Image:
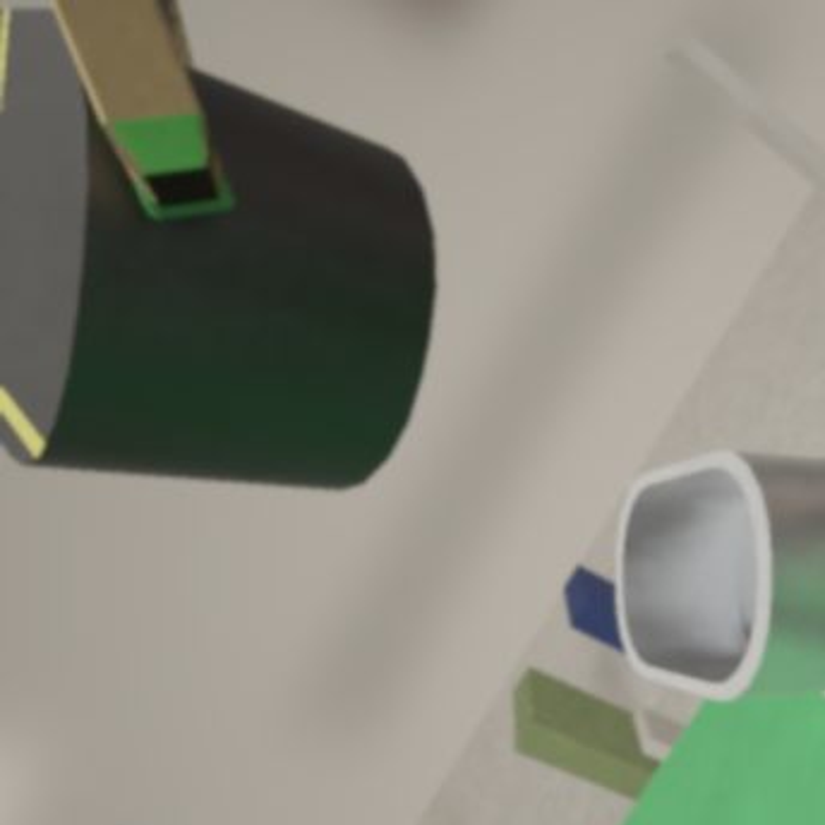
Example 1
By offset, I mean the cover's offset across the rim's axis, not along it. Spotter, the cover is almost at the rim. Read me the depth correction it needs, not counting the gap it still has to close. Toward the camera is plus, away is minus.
+7.2 mm
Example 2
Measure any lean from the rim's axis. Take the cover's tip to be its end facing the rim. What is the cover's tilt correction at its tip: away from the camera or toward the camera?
The tip needs 23° toward the camera.
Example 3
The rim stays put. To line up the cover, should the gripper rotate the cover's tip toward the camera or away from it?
Rotate the tip 23° toward the camera.
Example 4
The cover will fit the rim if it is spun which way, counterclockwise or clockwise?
counterclockwise
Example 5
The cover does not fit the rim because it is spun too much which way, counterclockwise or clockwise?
clockwise
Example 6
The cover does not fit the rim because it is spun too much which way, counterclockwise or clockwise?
clockwise
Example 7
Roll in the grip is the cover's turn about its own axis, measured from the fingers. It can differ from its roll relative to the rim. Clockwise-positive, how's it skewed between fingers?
+22°
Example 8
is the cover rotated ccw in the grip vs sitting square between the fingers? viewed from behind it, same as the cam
no
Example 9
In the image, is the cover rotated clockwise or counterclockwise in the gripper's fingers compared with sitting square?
clockwise
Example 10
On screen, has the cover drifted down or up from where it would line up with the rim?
Up
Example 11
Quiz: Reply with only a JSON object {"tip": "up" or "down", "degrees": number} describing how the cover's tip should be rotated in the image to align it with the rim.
{"tip": "up", "degrees": 3}
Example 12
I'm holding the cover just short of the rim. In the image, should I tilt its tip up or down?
Up
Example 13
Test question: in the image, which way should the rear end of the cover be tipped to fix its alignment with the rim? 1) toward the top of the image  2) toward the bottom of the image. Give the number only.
2
